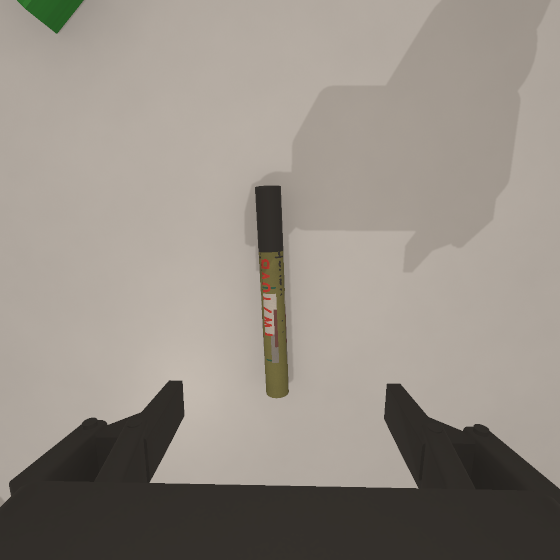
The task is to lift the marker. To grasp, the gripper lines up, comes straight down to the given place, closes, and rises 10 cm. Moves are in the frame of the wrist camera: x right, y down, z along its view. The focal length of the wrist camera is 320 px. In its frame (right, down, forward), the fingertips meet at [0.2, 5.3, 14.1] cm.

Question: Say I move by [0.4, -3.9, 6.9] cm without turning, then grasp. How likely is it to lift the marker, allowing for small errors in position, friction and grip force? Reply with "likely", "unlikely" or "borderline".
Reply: borderline

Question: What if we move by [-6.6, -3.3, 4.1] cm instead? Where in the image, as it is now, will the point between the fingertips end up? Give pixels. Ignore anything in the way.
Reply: [167, 315]

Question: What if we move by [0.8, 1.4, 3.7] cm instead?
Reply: [297, 399]

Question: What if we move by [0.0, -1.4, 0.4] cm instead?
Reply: [283, 365]

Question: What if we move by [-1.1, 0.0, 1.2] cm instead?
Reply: [259, 390]
